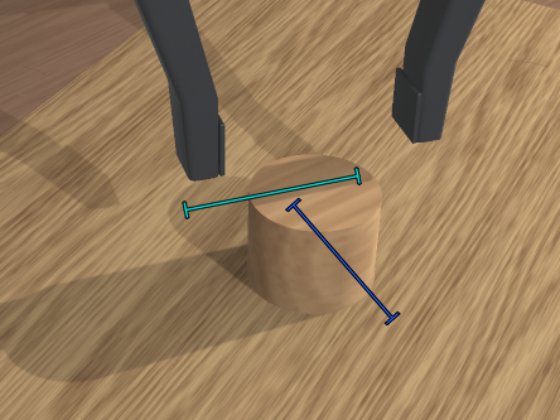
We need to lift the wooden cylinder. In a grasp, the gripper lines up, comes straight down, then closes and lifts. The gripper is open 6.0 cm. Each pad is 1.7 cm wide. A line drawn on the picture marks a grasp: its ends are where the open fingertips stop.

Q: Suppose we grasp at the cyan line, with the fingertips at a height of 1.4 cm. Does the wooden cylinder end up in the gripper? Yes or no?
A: No
